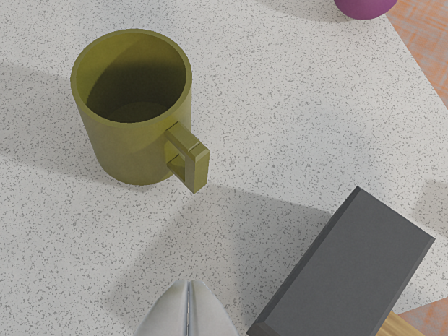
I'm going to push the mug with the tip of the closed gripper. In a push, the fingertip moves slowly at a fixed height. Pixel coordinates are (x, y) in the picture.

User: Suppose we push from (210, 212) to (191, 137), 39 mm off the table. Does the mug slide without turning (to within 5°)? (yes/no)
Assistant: no
